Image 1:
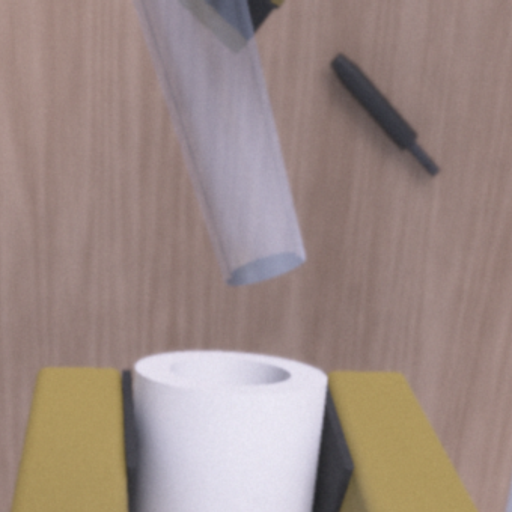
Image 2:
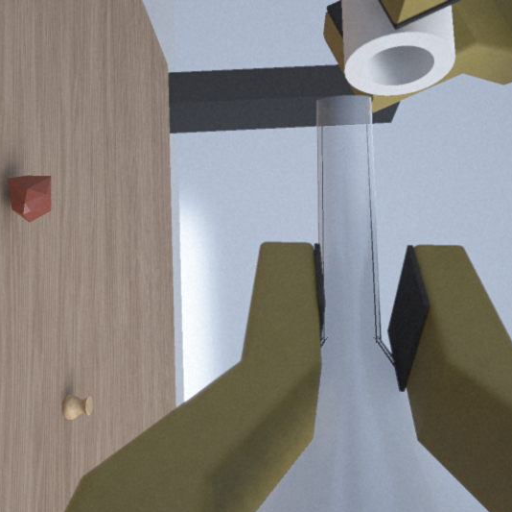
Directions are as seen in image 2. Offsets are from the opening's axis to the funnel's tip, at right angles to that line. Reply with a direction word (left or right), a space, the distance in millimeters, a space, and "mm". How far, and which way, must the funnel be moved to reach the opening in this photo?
right 9.9 mm
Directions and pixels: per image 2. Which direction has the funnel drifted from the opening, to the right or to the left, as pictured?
It has drifted to the left.
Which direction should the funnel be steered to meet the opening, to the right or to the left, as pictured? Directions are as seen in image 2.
It should be steered to the right.
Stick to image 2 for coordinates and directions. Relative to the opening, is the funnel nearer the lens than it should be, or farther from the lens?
Nearer
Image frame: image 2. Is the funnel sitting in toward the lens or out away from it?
in
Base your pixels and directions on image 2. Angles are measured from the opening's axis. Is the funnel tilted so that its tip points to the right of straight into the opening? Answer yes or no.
yes
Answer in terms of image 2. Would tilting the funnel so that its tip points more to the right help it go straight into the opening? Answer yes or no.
no
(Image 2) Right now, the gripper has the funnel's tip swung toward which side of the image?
Right
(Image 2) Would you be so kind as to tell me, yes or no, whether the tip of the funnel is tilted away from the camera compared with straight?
No
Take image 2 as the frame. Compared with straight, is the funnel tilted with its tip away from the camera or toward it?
It's tilted with its tip toward the camera.
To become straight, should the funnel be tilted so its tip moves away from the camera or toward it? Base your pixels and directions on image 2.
It should be tilted so its tip moves away from the camera.
